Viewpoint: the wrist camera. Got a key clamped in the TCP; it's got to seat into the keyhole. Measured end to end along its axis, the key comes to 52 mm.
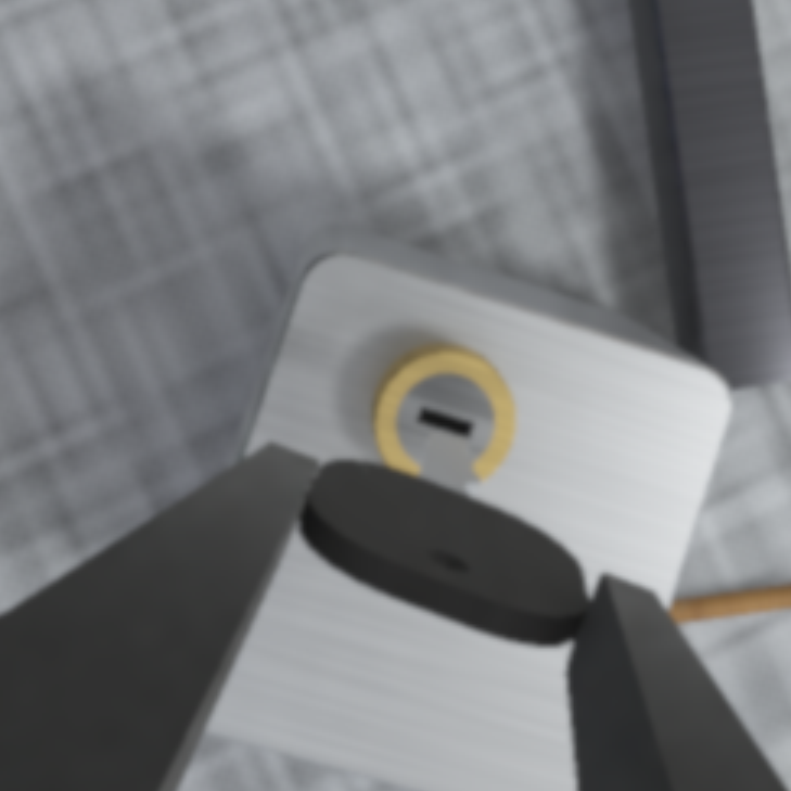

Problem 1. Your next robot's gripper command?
Swing the key's tail end 7 deg right, pivoting on its leading end. Twist it 3 deg counterclockwise, as seen from its tail end. Then push it straight in.
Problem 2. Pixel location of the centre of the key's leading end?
[455, 444]
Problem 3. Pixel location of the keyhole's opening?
[445, 422]
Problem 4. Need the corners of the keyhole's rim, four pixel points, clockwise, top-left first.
[421, 405], [474, 422], [469, 438], [416, 422]
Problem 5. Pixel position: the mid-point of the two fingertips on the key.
[443, 560]
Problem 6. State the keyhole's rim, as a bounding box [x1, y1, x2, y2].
[416, 405, 474, 438]
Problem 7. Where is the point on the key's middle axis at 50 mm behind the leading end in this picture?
[440, 591]
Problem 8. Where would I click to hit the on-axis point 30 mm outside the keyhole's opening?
[470, 481]
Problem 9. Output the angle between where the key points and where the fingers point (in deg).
0 deg
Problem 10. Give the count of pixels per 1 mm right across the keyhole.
7.6
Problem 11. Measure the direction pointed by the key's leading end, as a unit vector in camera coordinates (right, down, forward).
[0.00, 0.00, 1.00]
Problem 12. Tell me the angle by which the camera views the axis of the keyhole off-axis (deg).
13 deg
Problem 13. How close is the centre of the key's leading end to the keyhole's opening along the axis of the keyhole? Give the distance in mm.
Unclear from nearly end-on: about 10 to 29 mm. A side view would settle it.
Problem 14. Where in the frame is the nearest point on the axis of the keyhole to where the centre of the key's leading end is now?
[455, 444]
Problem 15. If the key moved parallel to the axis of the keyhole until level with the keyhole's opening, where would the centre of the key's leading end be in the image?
[445, 422]
